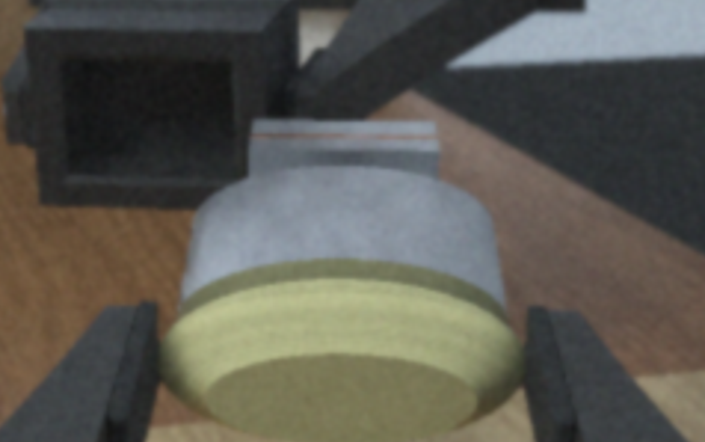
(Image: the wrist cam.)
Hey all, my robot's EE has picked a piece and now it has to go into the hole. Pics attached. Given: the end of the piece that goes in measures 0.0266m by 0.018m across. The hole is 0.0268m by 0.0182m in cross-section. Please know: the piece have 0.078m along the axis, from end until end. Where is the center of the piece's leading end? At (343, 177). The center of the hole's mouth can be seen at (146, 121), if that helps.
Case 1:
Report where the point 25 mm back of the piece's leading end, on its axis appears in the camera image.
(343, 234)

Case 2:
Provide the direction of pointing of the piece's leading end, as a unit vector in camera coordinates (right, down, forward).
[0.01, -0.42, 0.91]

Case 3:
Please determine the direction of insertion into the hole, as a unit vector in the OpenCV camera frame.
[0.16, -0.40, 0.90]

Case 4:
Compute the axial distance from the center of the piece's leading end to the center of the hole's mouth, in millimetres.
2.2 mm

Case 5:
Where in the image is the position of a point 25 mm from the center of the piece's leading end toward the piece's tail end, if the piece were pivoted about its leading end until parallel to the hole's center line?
(315, 229)

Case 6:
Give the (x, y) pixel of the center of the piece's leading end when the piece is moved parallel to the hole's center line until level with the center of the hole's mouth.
(346, 173)

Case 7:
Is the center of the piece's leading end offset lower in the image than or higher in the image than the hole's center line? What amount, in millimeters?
lower, 6.7 mm

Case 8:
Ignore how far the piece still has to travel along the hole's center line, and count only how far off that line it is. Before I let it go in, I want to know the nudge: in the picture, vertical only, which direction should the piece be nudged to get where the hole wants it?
Up

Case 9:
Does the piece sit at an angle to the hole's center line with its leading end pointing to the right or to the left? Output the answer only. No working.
left

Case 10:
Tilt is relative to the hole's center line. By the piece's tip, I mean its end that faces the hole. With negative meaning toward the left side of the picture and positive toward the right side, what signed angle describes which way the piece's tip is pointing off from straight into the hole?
-9°

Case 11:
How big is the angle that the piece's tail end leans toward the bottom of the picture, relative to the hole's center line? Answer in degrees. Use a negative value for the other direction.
1

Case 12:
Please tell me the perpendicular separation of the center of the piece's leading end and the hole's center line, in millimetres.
31.4 mm
